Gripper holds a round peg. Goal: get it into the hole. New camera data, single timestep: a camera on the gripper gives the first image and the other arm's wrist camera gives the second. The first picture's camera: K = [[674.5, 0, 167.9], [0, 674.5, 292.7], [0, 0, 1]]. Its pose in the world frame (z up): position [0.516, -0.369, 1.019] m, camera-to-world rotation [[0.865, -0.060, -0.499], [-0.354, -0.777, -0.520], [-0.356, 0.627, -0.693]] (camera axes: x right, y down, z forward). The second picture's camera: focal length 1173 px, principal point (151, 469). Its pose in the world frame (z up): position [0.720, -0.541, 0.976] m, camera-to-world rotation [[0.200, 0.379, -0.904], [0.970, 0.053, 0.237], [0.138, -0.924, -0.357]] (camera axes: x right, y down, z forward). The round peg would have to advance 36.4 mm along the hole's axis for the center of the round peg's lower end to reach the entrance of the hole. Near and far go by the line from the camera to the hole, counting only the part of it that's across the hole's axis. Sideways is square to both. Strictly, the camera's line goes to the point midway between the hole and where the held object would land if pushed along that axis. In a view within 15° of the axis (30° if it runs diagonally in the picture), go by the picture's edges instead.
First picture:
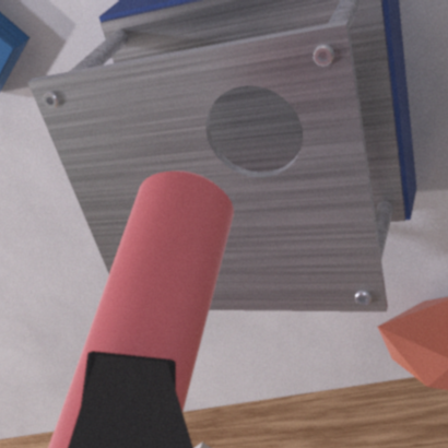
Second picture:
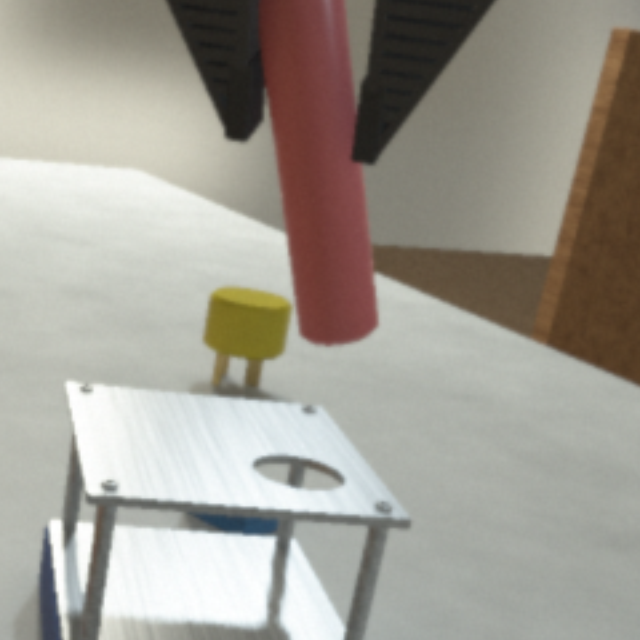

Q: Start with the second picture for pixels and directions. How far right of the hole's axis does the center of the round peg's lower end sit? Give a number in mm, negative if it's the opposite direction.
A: 3.4

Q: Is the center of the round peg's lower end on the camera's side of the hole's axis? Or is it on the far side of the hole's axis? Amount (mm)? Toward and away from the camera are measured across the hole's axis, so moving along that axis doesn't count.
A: 4.0 mm to the far side

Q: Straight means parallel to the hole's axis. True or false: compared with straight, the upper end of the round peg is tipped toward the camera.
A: True

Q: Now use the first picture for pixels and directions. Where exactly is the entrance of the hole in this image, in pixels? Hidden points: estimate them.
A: (253, 133)

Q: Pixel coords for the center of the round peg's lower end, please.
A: (188, 197)

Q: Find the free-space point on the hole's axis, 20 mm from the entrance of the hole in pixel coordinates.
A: (229, 174)

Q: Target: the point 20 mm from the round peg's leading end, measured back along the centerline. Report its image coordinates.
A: (163, 277)

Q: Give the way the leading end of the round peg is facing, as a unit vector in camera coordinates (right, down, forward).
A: [0.25, -0.84, 0.48]

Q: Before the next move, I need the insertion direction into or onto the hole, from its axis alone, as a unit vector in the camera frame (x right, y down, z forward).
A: [0.36, -0.63, 0.69]

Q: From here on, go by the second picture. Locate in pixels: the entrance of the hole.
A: (298, 472)

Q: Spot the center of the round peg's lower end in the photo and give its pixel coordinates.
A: (339, 335)

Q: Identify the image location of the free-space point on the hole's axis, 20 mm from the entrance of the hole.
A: (313, 398)

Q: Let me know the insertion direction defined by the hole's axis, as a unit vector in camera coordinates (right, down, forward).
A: [-0.14, 0.92, 0.36]

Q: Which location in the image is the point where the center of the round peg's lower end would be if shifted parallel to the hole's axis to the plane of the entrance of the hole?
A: (312, 469)

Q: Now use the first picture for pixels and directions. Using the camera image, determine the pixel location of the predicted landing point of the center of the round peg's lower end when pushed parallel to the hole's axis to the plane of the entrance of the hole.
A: (238, 118)

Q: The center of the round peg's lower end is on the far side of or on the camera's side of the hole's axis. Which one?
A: Camera's side

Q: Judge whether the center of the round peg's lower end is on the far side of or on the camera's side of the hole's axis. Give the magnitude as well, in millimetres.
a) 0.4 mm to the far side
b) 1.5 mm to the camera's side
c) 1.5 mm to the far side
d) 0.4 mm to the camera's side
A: b
